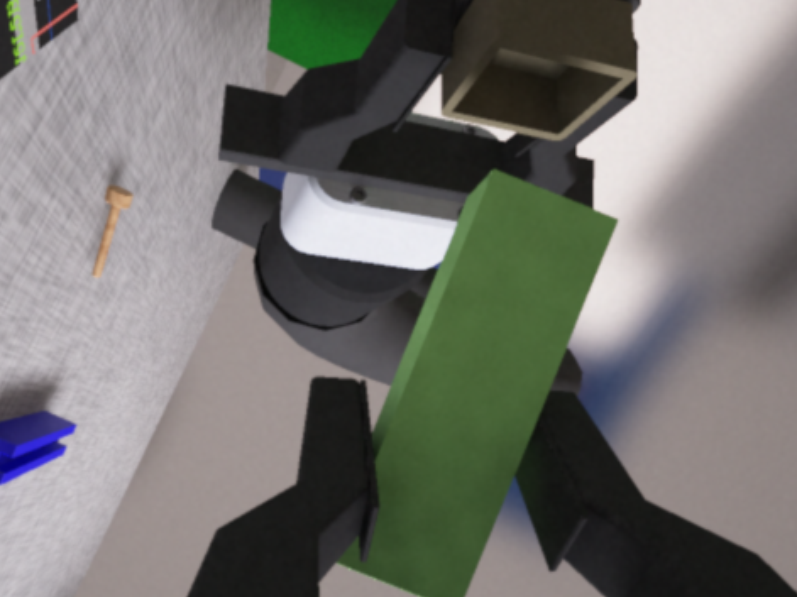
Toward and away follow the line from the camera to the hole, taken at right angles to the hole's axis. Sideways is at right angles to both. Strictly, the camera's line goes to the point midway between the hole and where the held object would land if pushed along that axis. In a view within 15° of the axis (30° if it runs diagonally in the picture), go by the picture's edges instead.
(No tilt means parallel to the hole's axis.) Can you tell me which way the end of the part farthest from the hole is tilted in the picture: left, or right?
Left
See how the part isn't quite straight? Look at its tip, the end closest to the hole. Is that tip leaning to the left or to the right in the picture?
Right
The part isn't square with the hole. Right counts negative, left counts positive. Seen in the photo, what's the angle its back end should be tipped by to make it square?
-21.7°
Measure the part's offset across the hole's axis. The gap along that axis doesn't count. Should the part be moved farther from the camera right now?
Yes
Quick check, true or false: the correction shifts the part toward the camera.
False
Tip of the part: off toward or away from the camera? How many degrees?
Toward, 2.6°
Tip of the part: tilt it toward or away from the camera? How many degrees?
Away, 2.6°
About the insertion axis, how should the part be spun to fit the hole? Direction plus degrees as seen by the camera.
CW 11.1°
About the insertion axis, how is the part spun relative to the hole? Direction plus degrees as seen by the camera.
CCW 11.1°
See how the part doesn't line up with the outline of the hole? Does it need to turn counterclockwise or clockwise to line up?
clockwise
